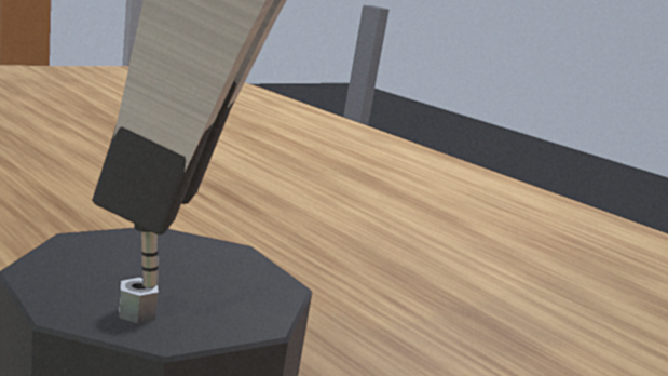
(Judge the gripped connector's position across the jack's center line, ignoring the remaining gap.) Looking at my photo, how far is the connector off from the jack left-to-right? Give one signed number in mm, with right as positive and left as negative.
+2.5 mm
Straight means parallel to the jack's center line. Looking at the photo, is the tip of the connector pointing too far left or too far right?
It's pointing too far right.
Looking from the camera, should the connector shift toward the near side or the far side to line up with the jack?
Far side
